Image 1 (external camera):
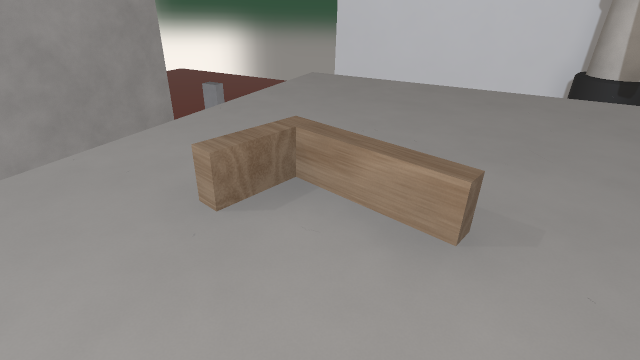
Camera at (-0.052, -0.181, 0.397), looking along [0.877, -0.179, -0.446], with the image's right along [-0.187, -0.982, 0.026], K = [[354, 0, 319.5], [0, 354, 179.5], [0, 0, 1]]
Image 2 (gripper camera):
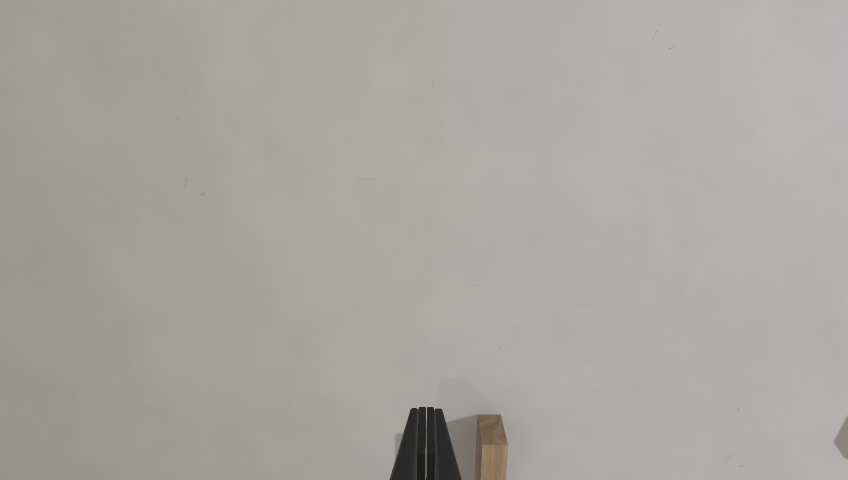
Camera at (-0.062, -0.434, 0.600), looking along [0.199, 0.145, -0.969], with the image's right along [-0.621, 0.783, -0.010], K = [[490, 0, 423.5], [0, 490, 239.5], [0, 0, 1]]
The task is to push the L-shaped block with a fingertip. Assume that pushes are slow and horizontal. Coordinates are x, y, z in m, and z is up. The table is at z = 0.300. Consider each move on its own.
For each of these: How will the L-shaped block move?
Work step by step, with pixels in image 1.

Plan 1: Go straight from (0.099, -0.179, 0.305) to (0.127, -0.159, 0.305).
Center of mass: (324, 167)
Path: (251, 212) to (213, 188)
Looking along the push, its line passes 0.047 m left of the center of mass.
Pushing on the left turns it clockwise.
Answer: It slides, and turns clockwise by about 15° (seen from above).

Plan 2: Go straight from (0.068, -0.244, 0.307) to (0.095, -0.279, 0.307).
Center of mass: (324, 167)
Path: (401, 234) to (445, 198)
Looking along the push, its line passes 0.058 m right of the center of mass.
Pushing on the right turns it counterclockwise.
Answer: It slides, and turns counterclockwise by about 20° (seen from above).

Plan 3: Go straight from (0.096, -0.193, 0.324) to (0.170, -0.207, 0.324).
Center of mass: (324, 167)
Path: (279, 178) to (292, 127)
Looking along the push, its line passes 0.021 m left of the center of mass.
Pushing on the left turns it clockwise.
Answer: It slides, and turns clockwise by about 20° (seen from above).
